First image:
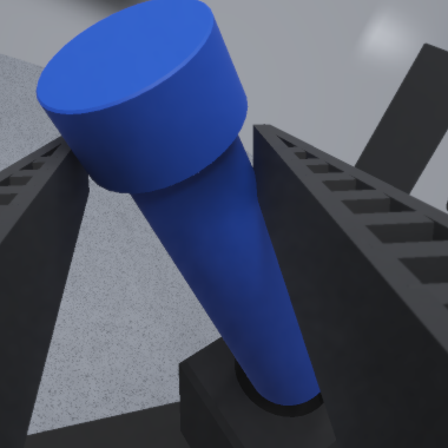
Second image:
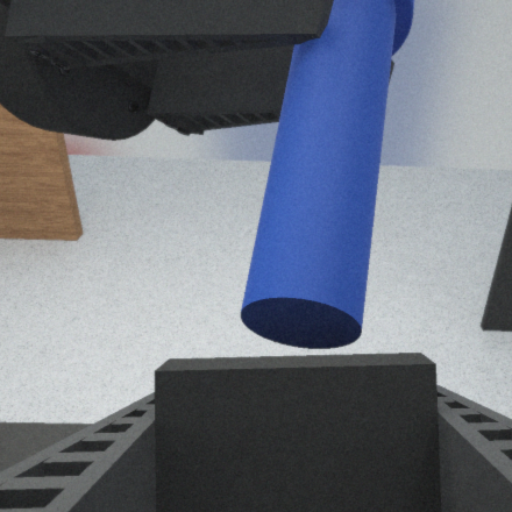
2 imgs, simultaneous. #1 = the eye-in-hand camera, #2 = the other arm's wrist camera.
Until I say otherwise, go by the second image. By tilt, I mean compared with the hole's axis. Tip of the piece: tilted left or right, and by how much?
Left by 9°
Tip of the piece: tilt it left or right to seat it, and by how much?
Right by 9°
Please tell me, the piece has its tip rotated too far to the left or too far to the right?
Too far to the left.
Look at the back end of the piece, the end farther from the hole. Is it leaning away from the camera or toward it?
Away
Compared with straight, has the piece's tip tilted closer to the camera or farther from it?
Closer to the camera.
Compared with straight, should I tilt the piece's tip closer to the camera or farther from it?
Farther from the camera.
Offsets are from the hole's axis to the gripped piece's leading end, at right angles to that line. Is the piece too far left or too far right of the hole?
left
